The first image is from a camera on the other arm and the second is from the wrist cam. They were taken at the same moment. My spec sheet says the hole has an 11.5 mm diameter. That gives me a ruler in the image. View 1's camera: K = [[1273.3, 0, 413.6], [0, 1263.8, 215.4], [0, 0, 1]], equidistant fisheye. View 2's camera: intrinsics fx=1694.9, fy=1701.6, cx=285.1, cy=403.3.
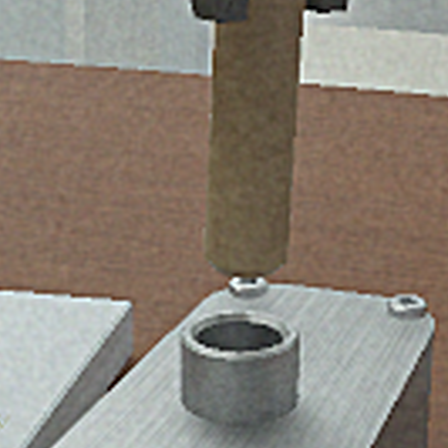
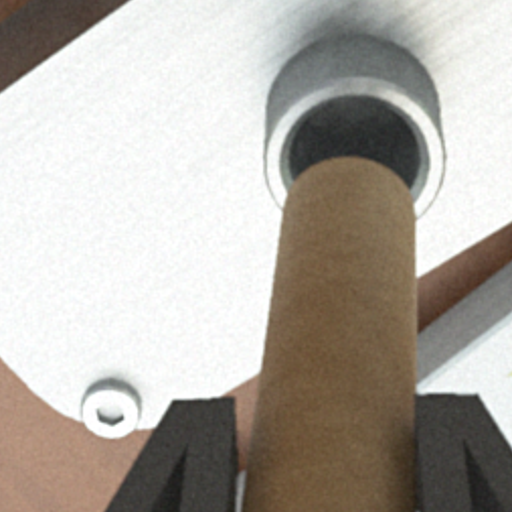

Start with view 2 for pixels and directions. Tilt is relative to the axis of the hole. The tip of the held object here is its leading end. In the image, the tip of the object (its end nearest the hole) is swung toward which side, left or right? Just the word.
right
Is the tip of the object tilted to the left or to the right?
The tip is tilted to the right.
